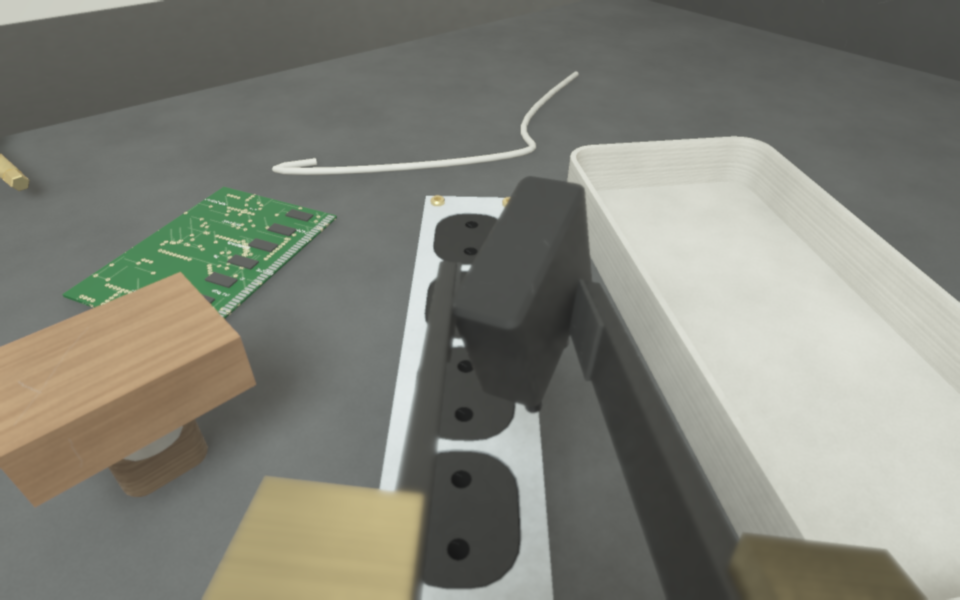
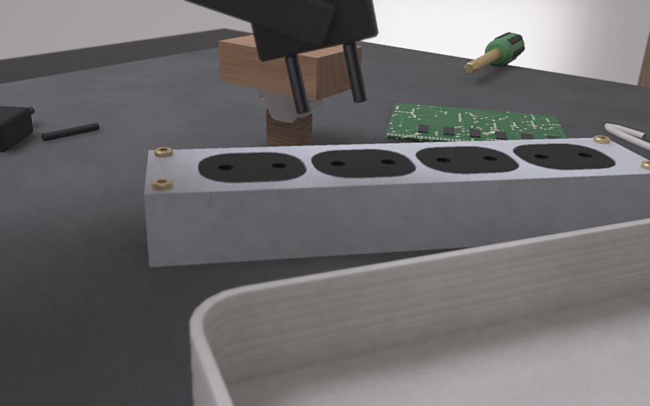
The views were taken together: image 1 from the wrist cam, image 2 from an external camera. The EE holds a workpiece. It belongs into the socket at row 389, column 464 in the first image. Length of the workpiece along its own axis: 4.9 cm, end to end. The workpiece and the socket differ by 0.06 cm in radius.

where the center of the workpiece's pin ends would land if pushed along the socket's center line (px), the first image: (538, 439)
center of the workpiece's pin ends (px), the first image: (547, 373)
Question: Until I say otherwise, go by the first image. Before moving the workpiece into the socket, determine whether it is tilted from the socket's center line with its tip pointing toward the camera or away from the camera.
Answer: away
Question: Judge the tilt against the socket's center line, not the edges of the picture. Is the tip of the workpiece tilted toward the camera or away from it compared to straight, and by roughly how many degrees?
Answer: Away from the camera, 13°
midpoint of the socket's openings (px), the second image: (363, 162)
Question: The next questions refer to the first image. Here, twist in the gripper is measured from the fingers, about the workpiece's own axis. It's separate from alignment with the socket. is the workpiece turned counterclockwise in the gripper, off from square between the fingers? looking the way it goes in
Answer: no
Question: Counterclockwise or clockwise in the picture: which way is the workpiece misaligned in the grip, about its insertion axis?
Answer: clockwise
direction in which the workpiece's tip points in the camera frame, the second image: [0.21, 0.95, 0.23]
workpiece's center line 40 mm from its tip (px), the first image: (526, 272)
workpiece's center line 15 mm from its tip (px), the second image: (321, 59)
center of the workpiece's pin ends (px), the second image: (331, 107)
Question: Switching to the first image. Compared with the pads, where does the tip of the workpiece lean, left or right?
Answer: right
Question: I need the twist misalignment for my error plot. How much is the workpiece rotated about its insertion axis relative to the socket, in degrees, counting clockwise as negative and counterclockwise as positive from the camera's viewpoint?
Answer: -26°
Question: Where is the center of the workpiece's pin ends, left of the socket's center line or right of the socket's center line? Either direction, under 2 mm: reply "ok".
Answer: right
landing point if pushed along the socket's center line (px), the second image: (328, 186)
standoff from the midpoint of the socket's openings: 27 mm
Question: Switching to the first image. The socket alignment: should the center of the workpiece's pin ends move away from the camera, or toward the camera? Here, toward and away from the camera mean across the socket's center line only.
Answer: away
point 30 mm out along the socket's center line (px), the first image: (465, 315)
